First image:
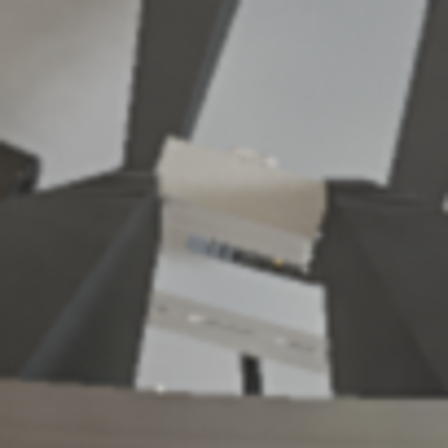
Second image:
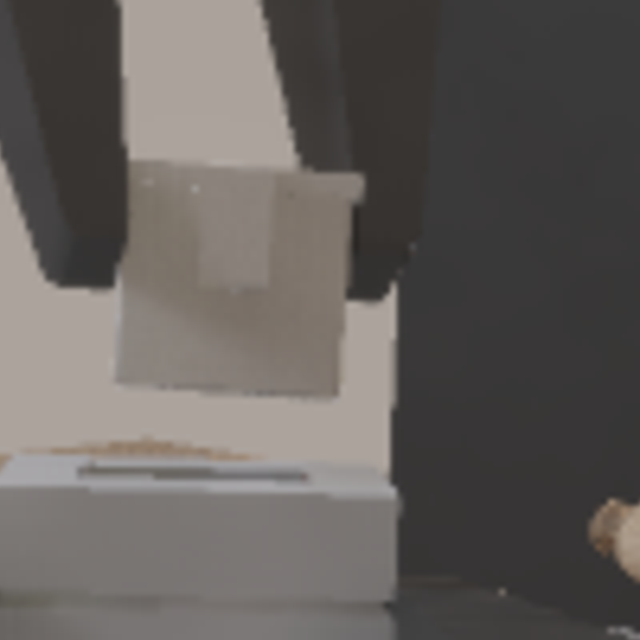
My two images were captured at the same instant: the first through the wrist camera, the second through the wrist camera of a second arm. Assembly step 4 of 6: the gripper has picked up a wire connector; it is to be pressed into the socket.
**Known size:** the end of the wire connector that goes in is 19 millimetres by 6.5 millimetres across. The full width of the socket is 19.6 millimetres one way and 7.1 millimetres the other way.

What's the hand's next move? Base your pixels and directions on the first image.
Tilt the wire connector's back end 3° to the right and 6° further from the camera, pivoting on its leading end. Move the wire connector 2.5 mm to the right. Then slide it straight in.
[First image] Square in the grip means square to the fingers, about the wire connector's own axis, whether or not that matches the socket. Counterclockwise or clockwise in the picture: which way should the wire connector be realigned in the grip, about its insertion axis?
counterclockwise
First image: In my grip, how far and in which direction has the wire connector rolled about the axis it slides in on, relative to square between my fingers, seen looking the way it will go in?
15° clockwise
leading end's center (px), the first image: (244, 224)
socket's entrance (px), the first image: (259, 246)
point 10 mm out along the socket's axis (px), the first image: (263, 223)
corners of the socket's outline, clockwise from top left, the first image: (199, 204), (333, 241), (321, 288), (185, 250)
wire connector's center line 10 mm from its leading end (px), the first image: (242, 206)
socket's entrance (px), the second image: (193, 473)
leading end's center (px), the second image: (225, 393)
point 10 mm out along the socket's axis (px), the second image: (197, 356)
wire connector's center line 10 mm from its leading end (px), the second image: (234, 275)
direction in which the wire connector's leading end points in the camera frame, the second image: [-0.07, 1.00, 0.01]
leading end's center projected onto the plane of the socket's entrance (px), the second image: (223, 474)
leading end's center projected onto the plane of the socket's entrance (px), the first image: (242, 240)
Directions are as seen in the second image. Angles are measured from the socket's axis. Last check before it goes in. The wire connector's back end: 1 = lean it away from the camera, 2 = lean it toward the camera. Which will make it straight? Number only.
2
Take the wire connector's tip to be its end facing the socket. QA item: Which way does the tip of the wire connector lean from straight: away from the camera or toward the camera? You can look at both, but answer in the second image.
The tip leans 6° toward the camera.
